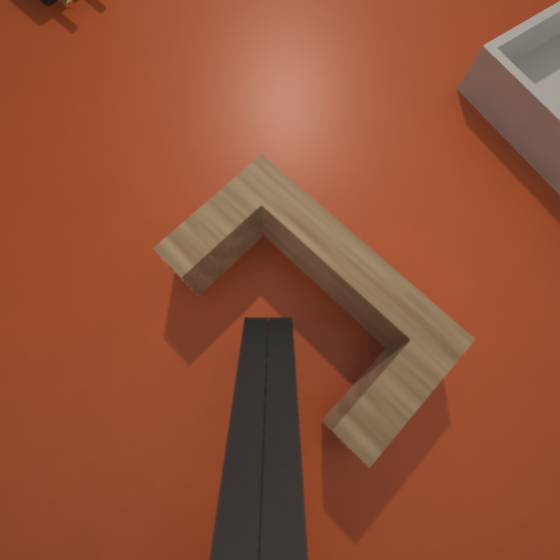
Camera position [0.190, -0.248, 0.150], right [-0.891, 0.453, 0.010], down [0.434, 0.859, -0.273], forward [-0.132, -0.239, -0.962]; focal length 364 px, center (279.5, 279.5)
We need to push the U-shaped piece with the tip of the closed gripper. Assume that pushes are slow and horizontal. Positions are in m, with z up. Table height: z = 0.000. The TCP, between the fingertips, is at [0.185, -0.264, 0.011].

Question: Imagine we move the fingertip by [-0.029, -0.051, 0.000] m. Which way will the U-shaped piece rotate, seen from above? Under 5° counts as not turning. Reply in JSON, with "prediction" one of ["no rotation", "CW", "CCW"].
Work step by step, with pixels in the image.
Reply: The push goes from [268, 340] to [275, 201].
In the image, it goes mostly up.
The center of mass is at [319, 287].
The push's line passes left of the center of mass.
Pushing up, left of the center of mass, turns it clockwise.
Answer: {"prediction": "CW"}
